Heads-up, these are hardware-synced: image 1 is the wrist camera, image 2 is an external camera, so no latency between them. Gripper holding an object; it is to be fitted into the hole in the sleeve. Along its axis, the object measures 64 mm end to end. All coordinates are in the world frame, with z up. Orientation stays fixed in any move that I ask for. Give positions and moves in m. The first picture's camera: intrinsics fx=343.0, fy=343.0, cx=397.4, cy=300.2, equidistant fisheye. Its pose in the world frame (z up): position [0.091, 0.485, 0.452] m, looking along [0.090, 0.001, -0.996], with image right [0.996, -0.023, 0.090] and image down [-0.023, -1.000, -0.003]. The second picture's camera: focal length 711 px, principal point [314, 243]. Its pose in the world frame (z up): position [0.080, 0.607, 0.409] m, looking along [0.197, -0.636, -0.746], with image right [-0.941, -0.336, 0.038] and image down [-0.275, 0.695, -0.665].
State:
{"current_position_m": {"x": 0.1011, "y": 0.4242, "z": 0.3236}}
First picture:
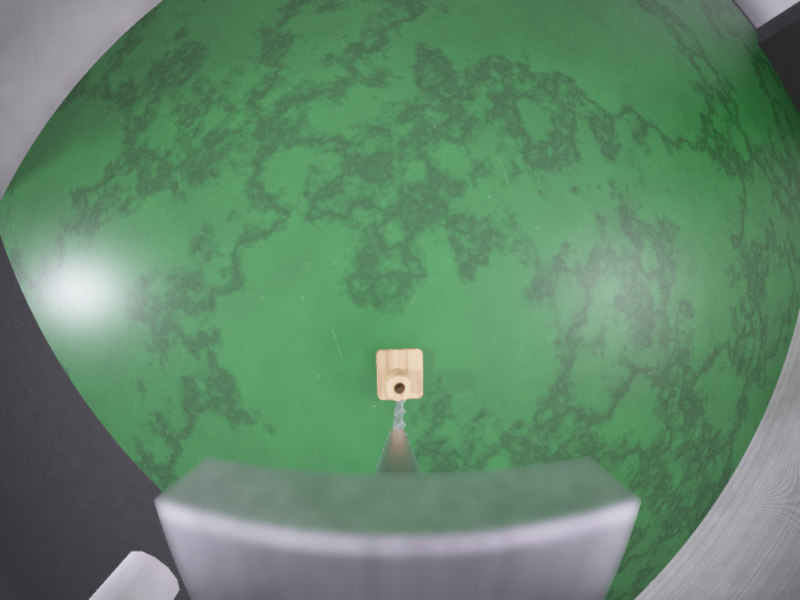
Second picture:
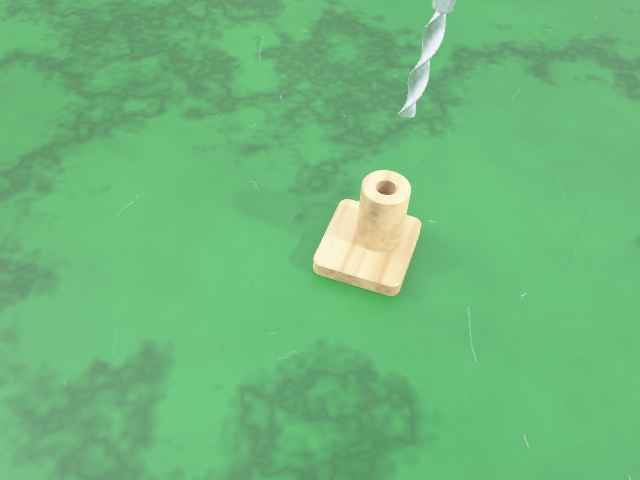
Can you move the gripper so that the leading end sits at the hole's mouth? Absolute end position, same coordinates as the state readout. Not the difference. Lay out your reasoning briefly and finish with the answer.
Now at {"x": 0.1011, "y": 0.4242, "z": 0.3236}
Move by {"x": 0.0028, "y": -0.0003, "z": -0.0316}
x: 0.1011 + 0.0028 = 0.1039
y: 0.4242 - 0.0003 = 0.4239
z: 0.3236 - 0.0316 = 0.2920
Final answer: {"x": 0.1039, "y": 0.4239, "z": 0.2920}
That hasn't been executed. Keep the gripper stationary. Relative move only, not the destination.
{"x": 0.0000, "y": 0.0000, "z": 0.0000}
